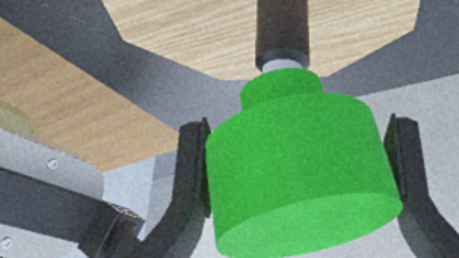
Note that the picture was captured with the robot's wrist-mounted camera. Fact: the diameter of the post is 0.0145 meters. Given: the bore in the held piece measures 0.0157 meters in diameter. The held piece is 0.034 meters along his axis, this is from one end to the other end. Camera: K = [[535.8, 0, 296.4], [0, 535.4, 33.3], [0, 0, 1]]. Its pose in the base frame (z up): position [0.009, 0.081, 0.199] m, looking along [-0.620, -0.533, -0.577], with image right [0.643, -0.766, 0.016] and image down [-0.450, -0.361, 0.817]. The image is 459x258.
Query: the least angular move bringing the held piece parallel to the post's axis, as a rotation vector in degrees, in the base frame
[-8, -7, 0]

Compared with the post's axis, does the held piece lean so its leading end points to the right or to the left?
Left

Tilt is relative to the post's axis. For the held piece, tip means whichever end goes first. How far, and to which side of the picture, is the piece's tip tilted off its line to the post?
10.7° to the left

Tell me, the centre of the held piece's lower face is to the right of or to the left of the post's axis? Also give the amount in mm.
Left, 0.5 mm

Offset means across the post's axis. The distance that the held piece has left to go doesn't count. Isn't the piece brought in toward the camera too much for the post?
Yes

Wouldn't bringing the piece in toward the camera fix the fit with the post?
No

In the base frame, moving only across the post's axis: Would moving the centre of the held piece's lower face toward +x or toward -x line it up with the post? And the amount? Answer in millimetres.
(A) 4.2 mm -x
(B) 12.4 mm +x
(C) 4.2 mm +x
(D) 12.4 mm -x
A

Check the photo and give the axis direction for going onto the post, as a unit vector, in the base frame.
[0.00, 0.00, -1.00]
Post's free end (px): [282, 70]
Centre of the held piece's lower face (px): [280, 89]
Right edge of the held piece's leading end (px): [320, 83]
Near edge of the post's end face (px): [282, 59]
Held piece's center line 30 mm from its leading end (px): [307, 213]
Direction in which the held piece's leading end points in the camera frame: [-0.20, -0.80, 0.57]
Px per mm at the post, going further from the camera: 2.0
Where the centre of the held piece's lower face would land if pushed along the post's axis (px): [280, 58]
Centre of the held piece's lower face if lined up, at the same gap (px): [282, 101]
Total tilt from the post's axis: 10.7°
